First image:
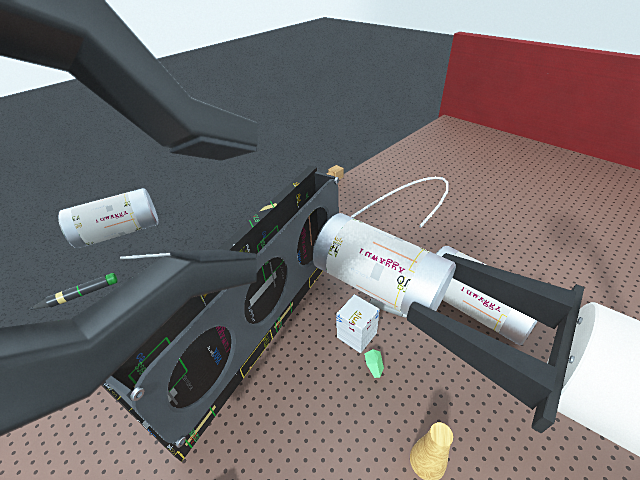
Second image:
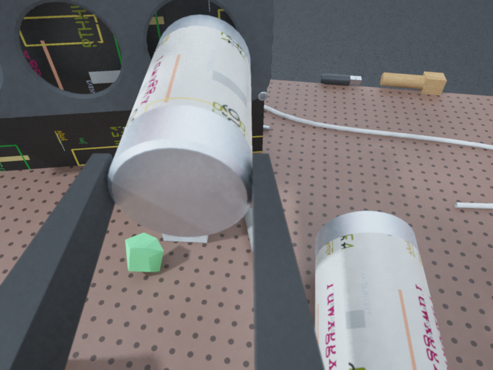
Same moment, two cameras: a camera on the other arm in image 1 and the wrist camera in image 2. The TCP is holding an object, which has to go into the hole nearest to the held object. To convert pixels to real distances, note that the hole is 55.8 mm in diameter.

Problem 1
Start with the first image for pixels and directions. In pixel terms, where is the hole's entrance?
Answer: [314, 237]

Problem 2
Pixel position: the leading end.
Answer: [328, 240]

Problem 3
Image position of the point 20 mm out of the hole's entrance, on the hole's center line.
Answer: [334, 243]

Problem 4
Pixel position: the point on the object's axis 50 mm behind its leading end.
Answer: [376, 263]

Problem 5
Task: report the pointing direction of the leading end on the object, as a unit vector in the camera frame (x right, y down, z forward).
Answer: [-0.81, -0.40, 0.43]

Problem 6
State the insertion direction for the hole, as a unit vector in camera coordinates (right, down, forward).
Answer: [-0.87, -0.30, 0.39]

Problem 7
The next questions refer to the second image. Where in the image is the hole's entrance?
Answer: [193, 47]

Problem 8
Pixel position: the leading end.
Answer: [204, 61]

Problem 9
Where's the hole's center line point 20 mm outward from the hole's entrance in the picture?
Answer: [194, 62]

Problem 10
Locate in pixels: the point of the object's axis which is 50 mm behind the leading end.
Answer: [195, 110]

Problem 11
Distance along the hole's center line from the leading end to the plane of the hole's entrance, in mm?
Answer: 11.6 mm

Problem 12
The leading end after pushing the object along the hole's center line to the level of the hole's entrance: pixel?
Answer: [203, 53]

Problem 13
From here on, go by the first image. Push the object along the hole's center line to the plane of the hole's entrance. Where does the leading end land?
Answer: [317, 236]

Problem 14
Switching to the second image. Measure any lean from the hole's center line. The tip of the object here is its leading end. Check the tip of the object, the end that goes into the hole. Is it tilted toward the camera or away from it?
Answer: Toward the camera

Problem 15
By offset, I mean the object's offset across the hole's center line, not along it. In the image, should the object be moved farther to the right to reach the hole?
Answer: No

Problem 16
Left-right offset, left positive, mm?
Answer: -5.9 mm

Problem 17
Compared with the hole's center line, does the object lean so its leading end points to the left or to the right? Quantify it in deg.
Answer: right, 6°

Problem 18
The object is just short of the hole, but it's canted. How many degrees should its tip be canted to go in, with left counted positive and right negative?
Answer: +6°

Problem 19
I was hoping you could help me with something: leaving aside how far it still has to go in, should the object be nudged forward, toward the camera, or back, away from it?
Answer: forward

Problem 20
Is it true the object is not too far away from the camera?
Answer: No

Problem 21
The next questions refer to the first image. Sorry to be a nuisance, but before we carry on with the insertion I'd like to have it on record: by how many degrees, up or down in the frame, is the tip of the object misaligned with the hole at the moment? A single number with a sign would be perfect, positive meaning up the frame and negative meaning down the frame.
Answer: +6°

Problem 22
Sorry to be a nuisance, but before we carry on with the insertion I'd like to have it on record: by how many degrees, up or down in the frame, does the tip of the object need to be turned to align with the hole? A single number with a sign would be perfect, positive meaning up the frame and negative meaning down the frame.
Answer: -6°

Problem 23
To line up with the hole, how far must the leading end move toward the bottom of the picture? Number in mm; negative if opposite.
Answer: 1.6

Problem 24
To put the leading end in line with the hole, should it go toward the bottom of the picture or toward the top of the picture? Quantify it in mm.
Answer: down, 1.6 mm
